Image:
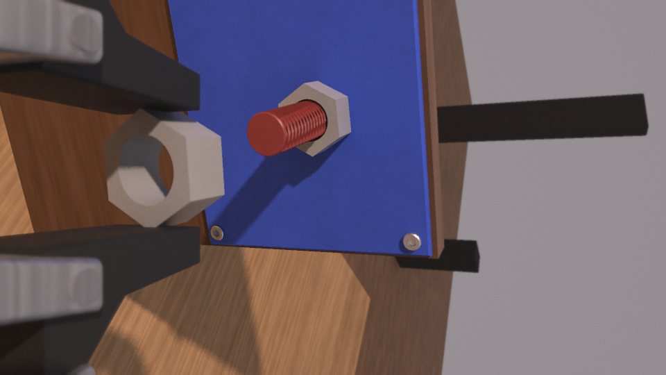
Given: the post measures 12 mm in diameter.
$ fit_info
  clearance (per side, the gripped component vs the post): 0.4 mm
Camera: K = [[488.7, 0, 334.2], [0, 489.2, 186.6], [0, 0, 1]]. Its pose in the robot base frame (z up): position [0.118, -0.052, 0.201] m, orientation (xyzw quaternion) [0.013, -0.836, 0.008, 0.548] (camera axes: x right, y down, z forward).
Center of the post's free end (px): (265, 134)
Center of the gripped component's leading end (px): (183, 166)
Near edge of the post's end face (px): (283, 128)
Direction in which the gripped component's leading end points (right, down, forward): [0.39, -0.11, 0.91]
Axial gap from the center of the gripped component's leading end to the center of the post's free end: 32 mm
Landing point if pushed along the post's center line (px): (265, 138)
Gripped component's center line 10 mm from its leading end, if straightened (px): (147, 179)
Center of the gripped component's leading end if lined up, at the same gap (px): (182, 161)
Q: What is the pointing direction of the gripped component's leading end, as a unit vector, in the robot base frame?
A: [-0.99, -0.14, -0.01]
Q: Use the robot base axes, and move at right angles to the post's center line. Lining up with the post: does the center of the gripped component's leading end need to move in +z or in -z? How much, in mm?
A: 0 mm
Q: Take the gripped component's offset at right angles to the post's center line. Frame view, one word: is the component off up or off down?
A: down
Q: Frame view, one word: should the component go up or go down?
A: up
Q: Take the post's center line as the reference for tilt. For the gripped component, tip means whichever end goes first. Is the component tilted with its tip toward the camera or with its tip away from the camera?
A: It's tilted 2° with its tip away from the camera.
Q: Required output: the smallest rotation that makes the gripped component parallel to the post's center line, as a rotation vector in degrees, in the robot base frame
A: [0, 0, 9]
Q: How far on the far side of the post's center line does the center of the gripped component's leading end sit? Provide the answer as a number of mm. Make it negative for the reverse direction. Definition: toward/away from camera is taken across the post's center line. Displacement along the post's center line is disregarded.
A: 0
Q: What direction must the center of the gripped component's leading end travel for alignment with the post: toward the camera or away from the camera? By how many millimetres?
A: 0 mm
